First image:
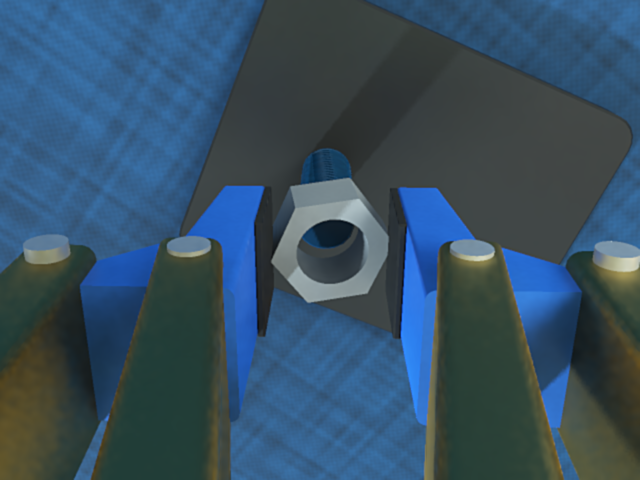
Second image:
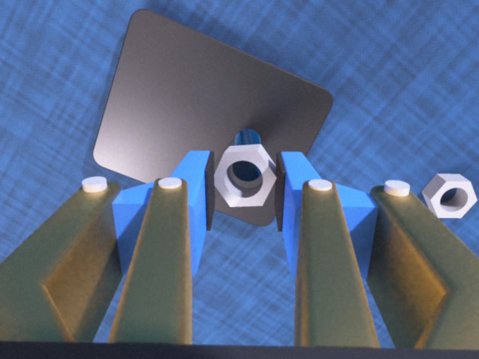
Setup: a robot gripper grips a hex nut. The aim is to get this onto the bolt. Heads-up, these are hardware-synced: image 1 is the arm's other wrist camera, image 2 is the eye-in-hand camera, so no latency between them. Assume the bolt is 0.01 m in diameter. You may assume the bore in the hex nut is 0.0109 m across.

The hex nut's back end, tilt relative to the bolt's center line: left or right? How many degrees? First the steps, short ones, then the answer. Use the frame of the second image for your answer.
Leading end at (247, 171)
10 mm back along its center line: (242, 181)
If it were straight, that would be at (247, 184)
The difference has a component of 5.2 px left
At about 3.65 px/mm, that's 5.2 / 3.65 = 1.4 mm
Its back end leans asin(1.4 / 10) = 8° that way, so its leading end points right
Final answer: left, 8 degrees
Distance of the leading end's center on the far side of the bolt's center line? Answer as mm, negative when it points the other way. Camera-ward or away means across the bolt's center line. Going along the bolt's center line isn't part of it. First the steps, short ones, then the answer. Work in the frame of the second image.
The second image: leading end at (247, 171), bolt at (247, 167)
The first image: leading end at (325, 227), bolt at (325, 222)
Let g be the gap along the axis, d the offset away from the second image's camera, and s the offset to the right in the second image
s ≈ 0.0 mm
In the second image it looks 1.1 mm out along the axis: 0.35 g + 0.94 d = 1.1
In the first image it looks 0.9 mm out along the axis: 0.35 g - 0.93 d + 0.04 s = 0.9
Solving: g = 2.9 mm, d = 0.1 mm
Final answer: +0.1
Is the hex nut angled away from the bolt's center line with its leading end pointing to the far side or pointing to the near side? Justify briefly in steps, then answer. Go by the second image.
Leading end at (247, 171)
10 mm back along its center line: (242, 181)
If it were straight, that would be at (247, 184)
The difference has a component of 2.7 px to the near side
At about 3.37 px/mm, that's 2.7 / 3.37 = 0.8 mm
Its back end leans asin(0.8 / 10) = 5° that way, so its leading end points to the far side
Final answer: far side
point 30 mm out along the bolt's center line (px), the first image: (322, 308)
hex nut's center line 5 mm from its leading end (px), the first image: (329, 241)
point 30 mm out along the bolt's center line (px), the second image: (248, 212)
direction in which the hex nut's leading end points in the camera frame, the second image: [0.16, -0.30, 0.94]
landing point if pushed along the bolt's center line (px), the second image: (247, 167)
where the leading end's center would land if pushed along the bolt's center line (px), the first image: (325, 221)
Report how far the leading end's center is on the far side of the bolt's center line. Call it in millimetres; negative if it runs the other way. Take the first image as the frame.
-0.1
